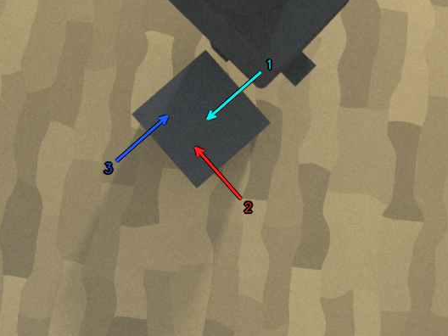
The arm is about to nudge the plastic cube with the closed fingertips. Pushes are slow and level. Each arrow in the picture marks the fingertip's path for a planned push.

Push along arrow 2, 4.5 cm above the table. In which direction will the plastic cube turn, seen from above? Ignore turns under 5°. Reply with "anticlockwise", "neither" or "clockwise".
clockwise
